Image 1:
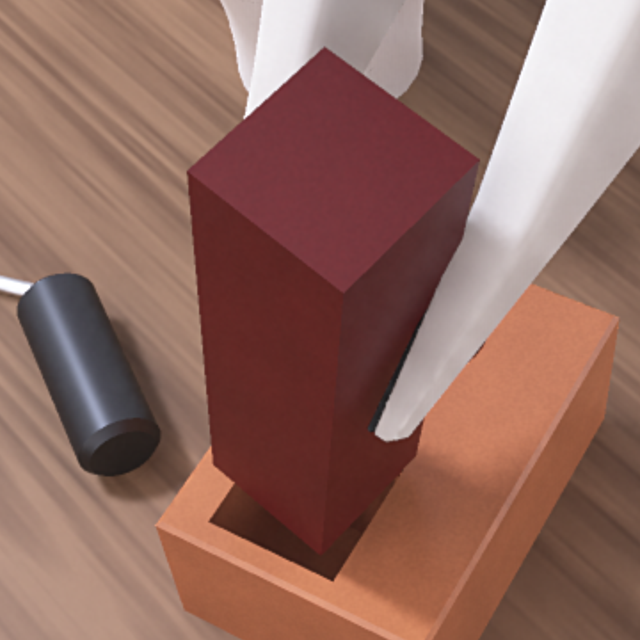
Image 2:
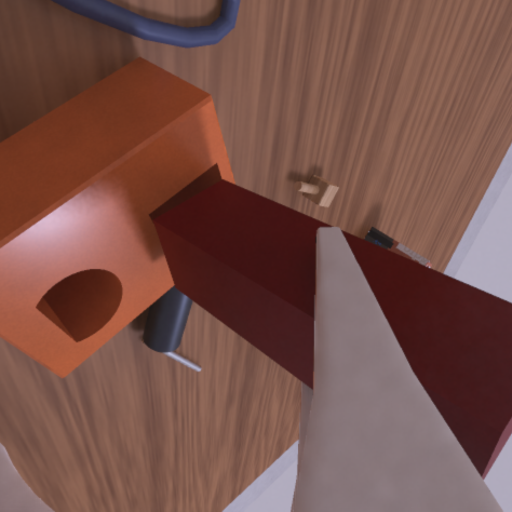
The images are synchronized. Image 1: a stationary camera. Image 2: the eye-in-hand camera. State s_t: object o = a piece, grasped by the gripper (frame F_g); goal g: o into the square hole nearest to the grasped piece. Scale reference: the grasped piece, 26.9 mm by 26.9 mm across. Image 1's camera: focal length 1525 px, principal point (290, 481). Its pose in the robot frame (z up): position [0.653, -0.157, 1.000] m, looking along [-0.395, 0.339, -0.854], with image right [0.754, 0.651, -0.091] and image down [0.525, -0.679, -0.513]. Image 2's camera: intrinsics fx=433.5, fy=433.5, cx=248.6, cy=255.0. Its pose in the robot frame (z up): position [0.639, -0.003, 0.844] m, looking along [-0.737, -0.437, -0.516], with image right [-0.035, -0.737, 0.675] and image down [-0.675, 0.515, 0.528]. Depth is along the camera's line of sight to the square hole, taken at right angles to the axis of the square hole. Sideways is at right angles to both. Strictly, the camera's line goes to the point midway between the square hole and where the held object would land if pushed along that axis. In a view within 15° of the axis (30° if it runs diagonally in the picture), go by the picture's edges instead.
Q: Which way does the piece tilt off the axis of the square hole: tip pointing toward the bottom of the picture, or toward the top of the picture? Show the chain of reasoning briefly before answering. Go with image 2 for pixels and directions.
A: Tip at (198, 234)
50 mm back along its center line: (323, 306)
If it were straight, that would be at (317, 331)
The difference has a component of 23.0 px toward the top of the picture
At about 3.94 px/mm, that's 23.0 / 3.94 = 5.8 mm
Its rear end leans asin(5.8 / 50) = 7° that way, so its tip points toward the bottom of the picture
So: Down

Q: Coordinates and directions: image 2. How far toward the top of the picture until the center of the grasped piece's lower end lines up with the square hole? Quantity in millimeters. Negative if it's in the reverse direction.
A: 3.9

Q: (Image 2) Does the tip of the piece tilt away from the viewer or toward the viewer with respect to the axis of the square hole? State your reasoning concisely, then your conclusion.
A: If it were straight, the piece would be seen about 52° from end-on
It's seen about 45° from end-on
Its rear end leans 52 - 45 = 7° toward the viewer, so its tip points away from the viewer
So: Away

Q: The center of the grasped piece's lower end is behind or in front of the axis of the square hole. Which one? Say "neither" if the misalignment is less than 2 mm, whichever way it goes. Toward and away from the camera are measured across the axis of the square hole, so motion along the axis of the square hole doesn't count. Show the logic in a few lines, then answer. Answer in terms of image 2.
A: Image 2: tip at (198, 234), square hole at (195, 216)
Image 1: tip at (314, 460), square hole at (306, 495)
Let g be the gap along the axis, d the offset away from image 2's camera, and s the offset downward in image 2
s ≈ 3.9 mm
In image 2 it looks 4.2 mm out along the axis: 0.77 g + 0.64 d - 0.01 s = 4.2
In image 1 it looks 2.6 mm across the axis (right is positive): -0.94 d + 0.33 s = 2.6
Solving: g = 6.7 mm, d = -1.4 mm
So: neither

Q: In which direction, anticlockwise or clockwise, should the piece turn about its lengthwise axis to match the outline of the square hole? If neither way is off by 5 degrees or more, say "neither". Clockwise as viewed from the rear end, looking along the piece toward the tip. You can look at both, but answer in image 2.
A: Anticlockwise

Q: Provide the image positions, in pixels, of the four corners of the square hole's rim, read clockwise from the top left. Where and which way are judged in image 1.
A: (281, 414), (403, 469), (333, 581), (208, 521)

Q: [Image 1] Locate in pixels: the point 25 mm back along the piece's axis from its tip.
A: (318, 401)

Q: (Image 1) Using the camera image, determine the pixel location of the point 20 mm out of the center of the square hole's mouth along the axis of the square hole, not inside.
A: (297, 438)

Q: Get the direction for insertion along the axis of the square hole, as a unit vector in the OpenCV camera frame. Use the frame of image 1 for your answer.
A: [0.09, 0.51, 0.85]

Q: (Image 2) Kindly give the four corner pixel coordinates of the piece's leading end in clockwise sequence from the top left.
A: (152, 219), (222, 179), (235, 245), (175, 287)

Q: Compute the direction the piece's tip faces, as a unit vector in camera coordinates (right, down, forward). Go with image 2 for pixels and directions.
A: [-0.69, -0.39, 0.61]

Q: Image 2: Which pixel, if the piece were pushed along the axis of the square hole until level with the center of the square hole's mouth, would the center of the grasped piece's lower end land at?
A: (186, 224)

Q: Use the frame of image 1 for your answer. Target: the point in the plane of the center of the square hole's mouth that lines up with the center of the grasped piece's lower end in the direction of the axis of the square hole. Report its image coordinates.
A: (317, 478)

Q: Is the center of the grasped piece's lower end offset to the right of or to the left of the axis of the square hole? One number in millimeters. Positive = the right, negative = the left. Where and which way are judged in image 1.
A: 2.6

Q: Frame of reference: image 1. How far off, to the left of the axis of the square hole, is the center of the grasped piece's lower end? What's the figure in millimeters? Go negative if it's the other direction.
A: -2.6
